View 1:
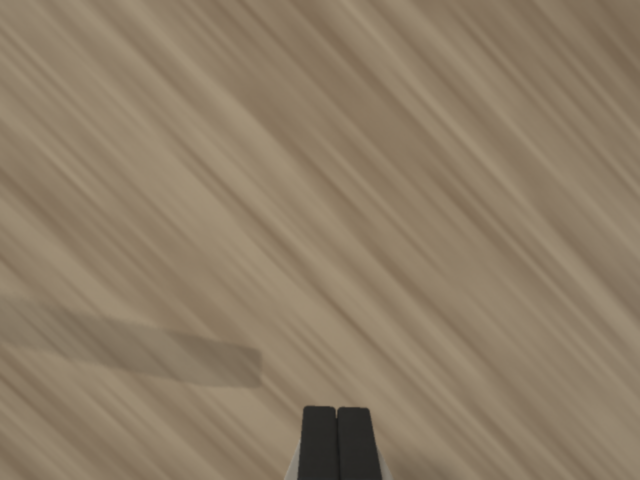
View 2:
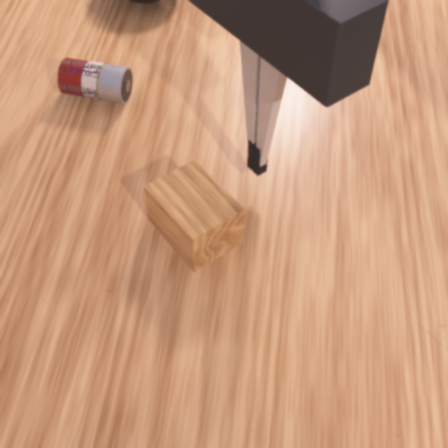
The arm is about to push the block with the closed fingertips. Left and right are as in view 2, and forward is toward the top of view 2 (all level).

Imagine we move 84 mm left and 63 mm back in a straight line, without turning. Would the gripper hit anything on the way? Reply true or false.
true
